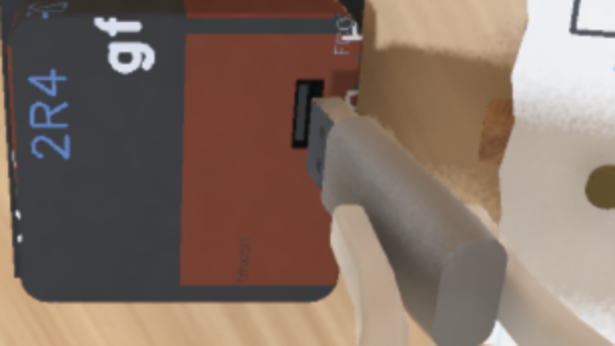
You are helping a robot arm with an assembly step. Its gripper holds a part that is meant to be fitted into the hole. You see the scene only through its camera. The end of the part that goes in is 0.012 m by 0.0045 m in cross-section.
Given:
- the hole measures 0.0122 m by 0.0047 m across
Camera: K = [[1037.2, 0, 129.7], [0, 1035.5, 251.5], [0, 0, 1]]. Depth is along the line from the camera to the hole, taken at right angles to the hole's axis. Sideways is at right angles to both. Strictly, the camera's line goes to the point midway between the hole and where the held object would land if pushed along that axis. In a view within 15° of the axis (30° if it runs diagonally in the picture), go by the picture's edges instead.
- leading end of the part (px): (322, 134)
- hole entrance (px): (307, 114)
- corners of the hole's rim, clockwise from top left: (295, 78), (325, 78), (318, 148), (290, 148)
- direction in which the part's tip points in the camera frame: [-0.16, -0.46, 0.88]

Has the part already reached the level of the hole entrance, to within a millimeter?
no
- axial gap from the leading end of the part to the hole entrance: 14.4 mm
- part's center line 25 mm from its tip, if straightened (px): (354, 202)
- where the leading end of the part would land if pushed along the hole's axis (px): (308, 103)

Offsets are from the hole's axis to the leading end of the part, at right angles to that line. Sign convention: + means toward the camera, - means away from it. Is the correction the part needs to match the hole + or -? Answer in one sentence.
The correction is -.

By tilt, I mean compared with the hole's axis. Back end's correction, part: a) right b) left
b

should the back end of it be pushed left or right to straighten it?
left

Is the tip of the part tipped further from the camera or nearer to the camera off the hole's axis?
nearer

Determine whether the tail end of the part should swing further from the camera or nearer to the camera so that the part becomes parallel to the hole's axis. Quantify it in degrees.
nearer, 4.5 deg

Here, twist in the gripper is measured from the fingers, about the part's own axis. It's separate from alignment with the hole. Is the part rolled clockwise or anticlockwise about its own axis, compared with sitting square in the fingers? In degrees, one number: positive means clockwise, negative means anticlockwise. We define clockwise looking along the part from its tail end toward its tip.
0.0
